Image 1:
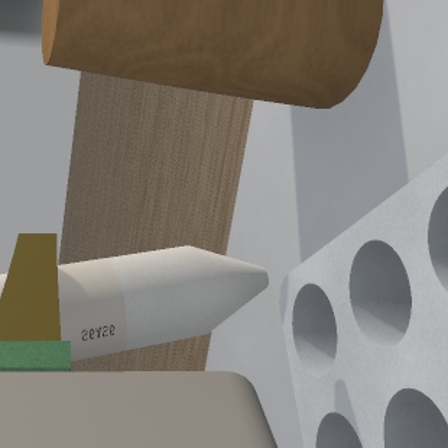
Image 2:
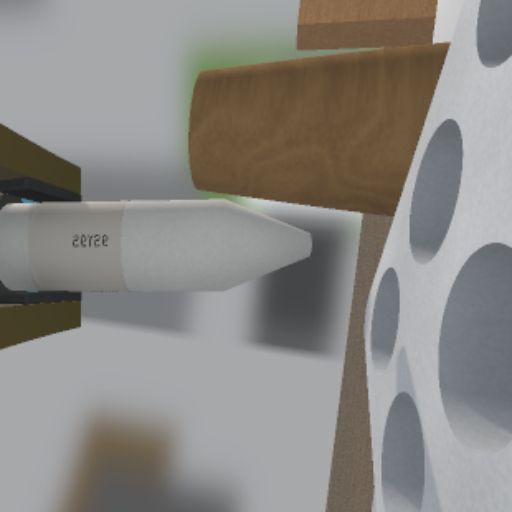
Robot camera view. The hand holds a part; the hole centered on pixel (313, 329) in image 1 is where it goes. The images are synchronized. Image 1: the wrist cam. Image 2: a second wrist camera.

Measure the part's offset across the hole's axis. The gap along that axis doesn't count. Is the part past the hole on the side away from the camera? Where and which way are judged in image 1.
No

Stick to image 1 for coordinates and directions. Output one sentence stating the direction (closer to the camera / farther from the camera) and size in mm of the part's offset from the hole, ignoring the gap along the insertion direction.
The part is 9 mm closer to the camera.

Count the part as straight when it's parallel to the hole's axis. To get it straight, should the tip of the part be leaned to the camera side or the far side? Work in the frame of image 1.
Lean it 6° to the camera side.

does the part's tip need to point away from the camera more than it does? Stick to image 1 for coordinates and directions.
no

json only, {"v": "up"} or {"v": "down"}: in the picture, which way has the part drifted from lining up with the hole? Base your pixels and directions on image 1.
{"v": "up"}

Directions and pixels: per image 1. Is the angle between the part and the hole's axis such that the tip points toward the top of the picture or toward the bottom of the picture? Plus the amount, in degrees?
11° up

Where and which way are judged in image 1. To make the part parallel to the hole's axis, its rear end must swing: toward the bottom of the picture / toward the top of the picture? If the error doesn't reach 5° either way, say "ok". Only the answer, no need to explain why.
Up

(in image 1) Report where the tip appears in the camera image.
[262, 277]

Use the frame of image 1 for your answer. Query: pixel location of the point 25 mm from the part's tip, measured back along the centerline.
[176, 292]

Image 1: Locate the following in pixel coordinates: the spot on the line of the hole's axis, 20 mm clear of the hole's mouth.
[244, 327]

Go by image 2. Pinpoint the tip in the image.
[308, 244]

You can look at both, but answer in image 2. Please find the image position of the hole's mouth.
[383, 320]

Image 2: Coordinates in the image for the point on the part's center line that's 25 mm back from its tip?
[203, 245]

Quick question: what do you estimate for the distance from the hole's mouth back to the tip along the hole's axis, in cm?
1.8

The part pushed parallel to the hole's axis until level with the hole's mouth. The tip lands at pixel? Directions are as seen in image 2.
[393, 252]

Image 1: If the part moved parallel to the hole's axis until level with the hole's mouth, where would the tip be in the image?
[326, 279]
